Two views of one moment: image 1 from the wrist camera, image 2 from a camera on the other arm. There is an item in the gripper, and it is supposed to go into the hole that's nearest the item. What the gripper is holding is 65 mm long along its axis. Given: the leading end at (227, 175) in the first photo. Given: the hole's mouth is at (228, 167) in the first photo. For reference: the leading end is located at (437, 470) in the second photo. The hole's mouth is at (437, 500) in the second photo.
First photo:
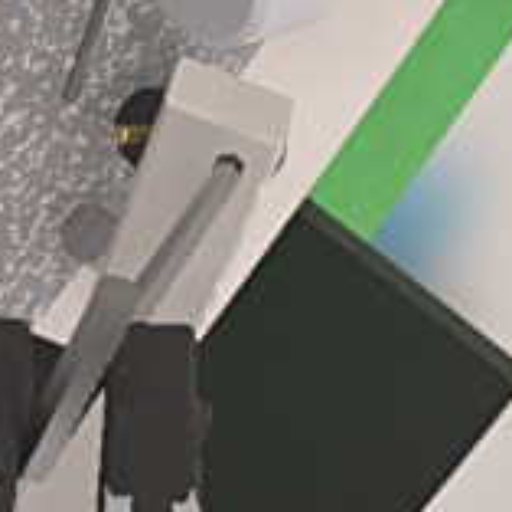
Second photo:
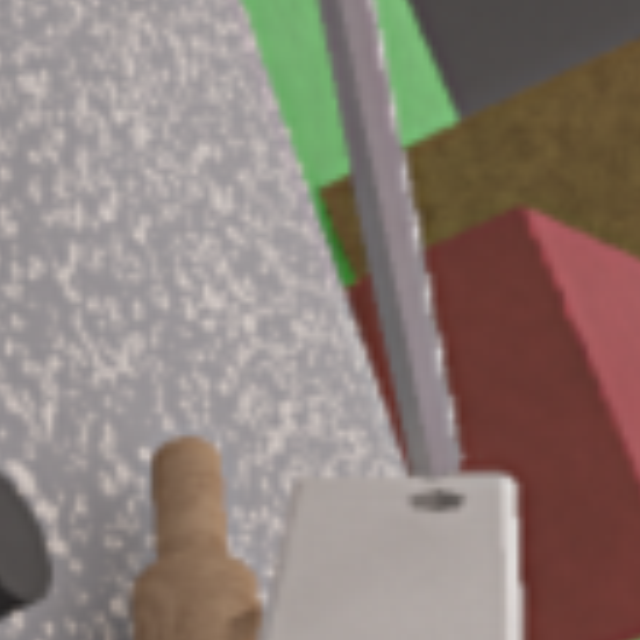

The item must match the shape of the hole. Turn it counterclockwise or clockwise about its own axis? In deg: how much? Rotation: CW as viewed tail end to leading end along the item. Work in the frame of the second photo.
Can't tell exactly from this view: probably between 9° clockwise and 20° counterclockwise. I'd look again from closer, or from another side.
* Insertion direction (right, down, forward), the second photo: [-0.01, 0.88, 0.48]
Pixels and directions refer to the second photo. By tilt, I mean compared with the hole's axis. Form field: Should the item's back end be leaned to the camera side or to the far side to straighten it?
The back end should be leaned 2° to the far side.
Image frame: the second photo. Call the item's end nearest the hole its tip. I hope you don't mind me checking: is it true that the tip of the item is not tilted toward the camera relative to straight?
Yes
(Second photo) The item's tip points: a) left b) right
b
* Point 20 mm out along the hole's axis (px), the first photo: (210, 238)
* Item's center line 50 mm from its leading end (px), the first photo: (88, 377)
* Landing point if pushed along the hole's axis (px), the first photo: (229, 167)
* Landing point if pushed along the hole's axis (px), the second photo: (437, 500)
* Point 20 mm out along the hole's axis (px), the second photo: (435, 257)
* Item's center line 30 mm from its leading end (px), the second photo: (365, 104)
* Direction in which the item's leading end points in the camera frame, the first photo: [0.33, -0.42, 0.85]
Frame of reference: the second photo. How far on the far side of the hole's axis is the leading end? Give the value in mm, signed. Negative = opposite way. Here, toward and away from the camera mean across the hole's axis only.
0.0
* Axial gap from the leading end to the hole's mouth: 2.6 mm
